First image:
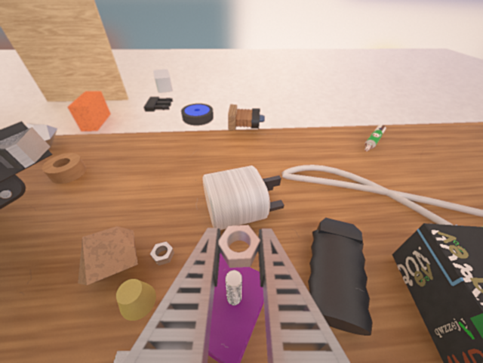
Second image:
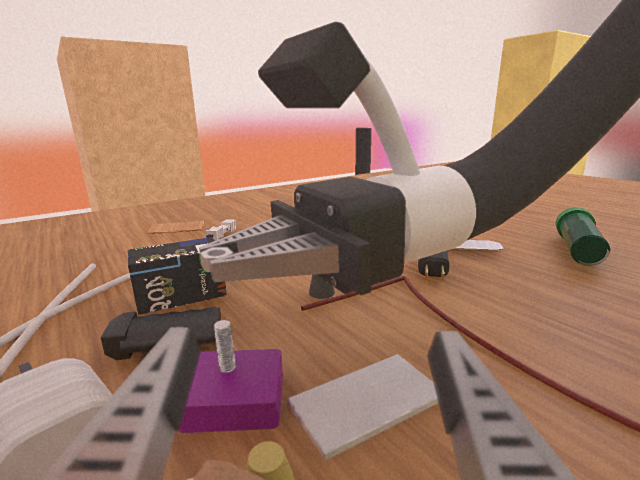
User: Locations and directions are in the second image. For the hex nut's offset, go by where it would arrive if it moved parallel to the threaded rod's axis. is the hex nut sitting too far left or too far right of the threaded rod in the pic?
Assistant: too far right
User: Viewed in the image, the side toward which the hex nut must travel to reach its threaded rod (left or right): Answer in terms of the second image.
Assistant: Left
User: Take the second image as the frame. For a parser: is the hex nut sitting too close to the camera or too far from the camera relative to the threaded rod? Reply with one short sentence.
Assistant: It is too far from the camera.
